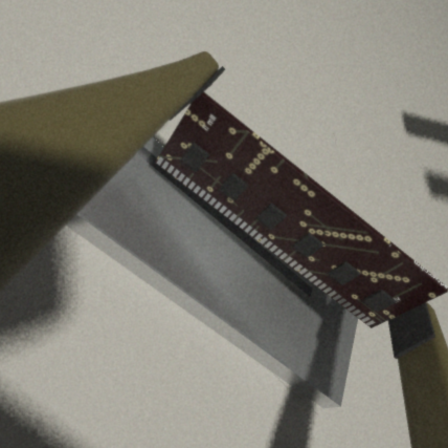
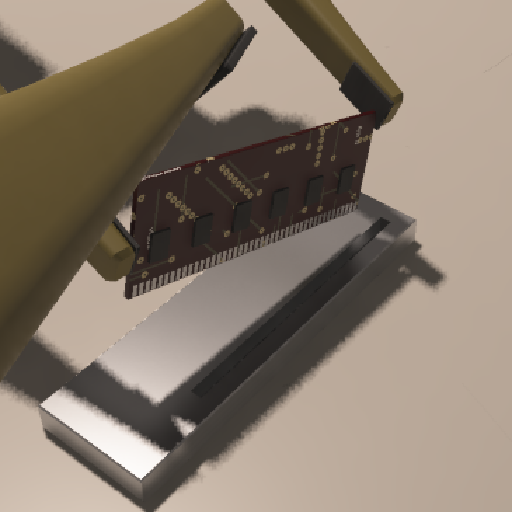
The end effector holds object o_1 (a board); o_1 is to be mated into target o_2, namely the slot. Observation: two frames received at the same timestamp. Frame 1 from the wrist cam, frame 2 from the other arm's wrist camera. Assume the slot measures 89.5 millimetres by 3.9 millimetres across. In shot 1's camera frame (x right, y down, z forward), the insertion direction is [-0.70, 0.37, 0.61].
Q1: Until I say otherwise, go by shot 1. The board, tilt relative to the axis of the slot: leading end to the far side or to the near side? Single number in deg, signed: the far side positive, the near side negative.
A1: 8.0

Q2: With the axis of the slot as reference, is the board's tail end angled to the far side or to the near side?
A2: near side

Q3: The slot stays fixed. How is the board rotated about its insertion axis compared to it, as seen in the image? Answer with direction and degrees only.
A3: clockwise 7.8 degrees

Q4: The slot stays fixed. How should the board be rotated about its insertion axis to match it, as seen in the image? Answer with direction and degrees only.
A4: counterclockwise 7.8 degrees

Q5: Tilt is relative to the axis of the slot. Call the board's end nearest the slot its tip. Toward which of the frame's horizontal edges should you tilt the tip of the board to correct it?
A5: Toward the top edge

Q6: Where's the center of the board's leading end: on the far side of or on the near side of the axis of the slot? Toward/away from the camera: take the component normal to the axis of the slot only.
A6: near side

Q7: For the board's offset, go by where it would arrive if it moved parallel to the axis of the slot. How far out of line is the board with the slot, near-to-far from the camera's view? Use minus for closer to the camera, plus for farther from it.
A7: -5.5 mm

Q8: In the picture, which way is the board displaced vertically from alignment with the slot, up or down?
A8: Down

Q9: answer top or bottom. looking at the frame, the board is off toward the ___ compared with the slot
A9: bottom

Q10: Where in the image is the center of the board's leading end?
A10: (267, 246)

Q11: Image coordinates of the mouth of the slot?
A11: (227, 222)

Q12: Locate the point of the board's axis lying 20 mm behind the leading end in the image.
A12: (299, 218)

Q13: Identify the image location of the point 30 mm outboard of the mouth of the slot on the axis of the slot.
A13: (285, 194)

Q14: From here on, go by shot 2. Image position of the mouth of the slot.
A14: (299, 298)

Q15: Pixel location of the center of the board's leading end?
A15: (252, 249)

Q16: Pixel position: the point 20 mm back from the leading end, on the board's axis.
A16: (262, 189)

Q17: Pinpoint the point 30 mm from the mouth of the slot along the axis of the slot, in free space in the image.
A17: (300, 224)

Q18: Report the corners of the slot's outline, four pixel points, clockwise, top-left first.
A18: (190, 390), (380, 217), (390, 222), (201, 398)

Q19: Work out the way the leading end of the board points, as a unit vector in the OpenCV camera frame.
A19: [-0.19, 0.87, 0.46]

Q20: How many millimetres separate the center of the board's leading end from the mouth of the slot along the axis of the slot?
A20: 18.8 mm

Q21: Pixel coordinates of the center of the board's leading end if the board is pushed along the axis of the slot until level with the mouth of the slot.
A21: (254, 295)

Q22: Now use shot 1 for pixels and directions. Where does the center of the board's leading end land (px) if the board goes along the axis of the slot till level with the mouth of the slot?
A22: (230, 261)
